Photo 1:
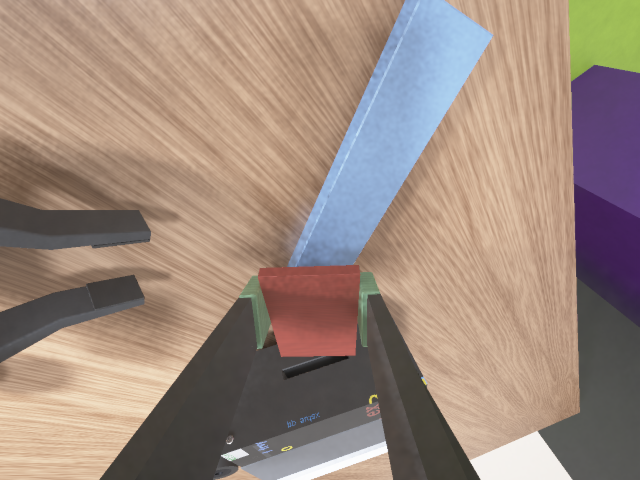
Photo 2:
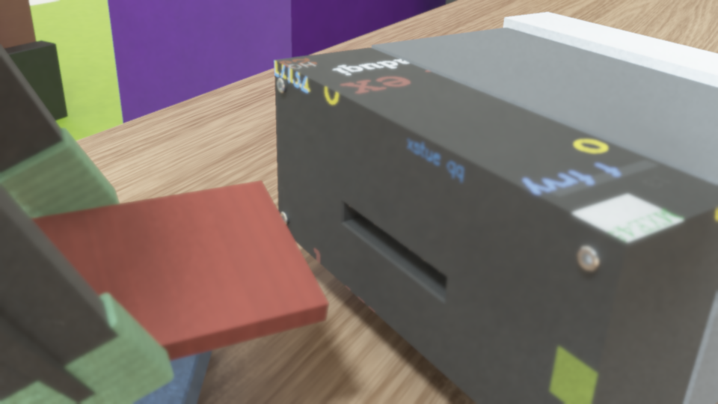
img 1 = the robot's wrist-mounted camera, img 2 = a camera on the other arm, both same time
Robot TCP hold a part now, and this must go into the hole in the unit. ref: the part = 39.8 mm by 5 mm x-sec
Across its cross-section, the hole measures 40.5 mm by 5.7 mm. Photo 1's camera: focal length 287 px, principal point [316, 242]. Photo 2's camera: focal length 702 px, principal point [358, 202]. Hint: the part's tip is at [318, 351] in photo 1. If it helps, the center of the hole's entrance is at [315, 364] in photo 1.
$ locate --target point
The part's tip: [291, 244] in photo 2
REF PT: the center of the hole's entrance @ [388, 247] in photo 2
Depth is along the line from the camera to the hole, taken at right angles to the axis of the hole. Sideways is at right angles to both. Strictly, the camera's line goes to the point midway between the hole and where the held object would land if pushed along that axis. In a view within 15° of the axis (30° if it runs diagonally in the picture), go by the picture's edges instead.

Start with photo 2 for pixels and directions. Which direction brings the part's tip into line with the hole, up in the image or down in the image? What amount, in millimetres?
Down, 6.6 mm

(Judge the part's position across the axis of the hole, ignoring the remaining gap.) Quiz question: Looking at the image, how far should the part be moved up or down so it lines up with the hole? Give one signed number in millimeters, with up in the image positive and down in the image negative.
-6.6 mm

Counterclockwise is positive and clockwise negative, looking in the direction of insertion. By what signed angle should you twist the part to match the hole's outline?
+15°

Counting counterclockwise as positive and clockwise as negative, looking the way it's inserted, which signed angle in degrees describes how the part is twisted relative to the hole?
-15°

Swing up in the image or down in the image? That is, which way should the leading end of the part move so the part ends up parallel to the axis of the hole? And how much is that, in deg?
Up, 4°

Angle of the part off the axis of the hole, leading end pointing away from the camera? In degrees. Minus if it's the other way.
-5

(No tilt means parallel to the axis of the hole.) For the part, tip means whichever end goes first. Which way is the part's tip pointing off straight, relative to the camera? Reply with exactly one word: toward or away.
toward

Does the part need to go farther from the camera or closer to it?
Closer to the camera, by 0.9 mm.

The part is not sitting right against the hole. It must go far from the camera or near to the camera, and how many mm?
Near to the camera, by 0.9 mm.
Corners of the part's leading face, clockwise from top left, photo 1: [282, 348], [354, 346], [355, 355], [281, 356]
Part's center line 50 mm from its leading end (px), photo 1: [311, 294]
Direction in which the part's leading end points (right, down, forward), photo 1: [0.06, 0.74, 0.67]
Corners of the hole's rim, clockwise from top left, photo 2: [342, 202], [445, 277], [443, 300], [342, 222]
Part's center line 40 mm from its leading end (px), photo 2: [97, 285]
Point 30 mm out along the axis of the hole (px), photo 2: [271, 283]
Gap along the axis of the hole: 22.7 mm
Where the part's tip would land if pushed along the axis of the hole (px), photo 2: [378, 220]
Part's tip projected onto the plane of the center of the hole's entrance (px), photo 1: [324, 369]

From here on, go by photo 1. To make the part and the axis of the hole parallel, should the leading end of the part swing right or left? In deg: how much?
Right, 7°
